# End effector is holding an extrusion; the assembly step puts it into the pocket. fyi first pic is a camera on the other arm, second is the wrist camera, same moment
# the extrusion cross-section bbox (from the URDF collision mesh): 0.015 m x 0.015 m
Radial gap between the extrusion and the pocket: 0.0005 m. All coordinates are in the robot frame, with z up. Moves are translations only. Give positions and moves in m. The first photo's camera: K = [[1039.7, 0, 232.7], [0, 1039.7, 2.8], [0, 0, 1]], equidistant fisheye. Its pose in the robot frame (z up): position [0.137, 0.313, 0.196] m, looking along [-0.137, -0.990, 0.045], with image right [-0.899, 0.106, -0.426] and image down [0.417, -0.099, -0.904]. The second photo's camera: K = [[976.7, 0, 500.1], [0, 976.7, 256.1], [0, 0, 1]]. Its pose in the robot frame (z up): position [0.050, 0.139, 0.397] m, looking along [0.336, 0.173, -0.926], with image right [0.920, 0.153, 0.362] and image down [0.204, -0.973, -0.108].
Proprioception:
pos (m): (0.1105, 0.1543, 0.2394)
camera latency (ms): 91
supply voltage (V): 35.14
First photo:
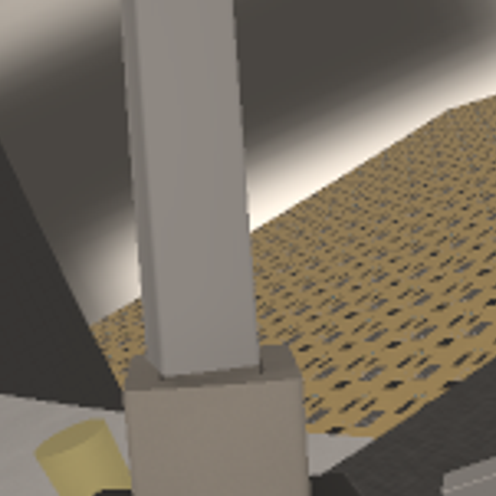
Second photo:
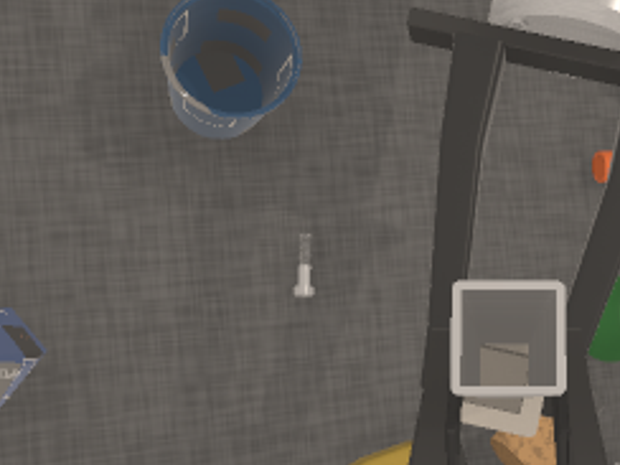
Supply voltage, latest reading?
35.14 V
